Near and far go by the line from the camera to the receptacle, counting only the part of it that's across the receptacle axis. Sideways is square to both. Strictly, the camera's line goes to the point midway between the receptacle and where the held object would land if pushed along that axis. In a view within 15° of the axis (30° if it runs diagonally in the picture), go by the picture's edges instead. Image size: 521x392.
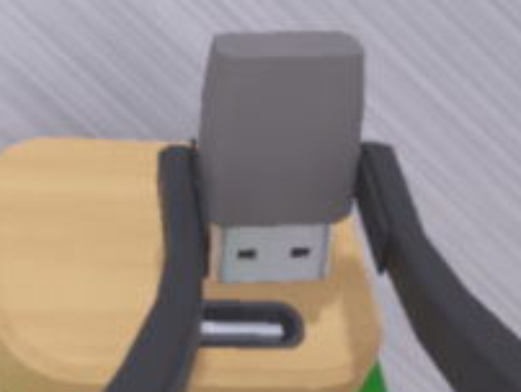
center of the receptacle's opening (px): (238, 324)
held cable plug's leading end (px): (266, 273)
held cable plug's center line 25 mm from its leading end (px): (286, 59)
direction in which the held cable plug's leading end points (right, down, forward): [-0.02, 0.89, 0.46]
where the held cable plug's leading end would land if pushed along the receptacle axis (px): (247, 315)
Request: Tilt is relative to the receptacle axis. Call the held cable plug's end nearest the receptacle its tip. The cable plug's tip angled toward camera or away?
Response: toward
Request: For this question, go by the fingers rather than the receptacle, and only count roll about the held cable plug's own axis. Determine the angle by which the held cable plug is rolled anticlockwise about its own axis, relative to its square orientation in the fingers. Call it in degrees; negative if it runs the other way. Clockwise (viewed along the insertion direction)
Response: 5.5
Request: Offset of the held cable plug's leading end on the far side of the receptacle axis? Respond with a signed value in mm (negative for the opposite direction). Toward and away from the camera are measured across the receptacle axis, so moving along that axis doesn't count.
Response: 1.7
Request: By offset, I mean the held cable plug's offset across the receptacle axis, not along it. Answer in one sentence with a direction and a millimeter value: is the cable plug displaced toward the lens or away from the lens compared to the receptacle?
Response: It is displaced 1.7 mm away from the lens.
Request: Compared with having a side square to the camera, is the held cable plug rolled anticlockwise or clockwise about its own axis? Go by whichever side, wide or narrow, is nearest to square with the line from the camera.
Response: anticlockwise
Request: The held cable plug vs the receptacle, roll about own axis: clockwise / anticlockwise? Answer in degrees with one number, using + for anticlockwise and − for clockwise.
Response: -1.8
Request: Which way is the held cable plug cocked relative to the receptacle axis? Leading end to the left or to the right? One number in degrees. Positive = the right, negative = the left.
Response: 16.6
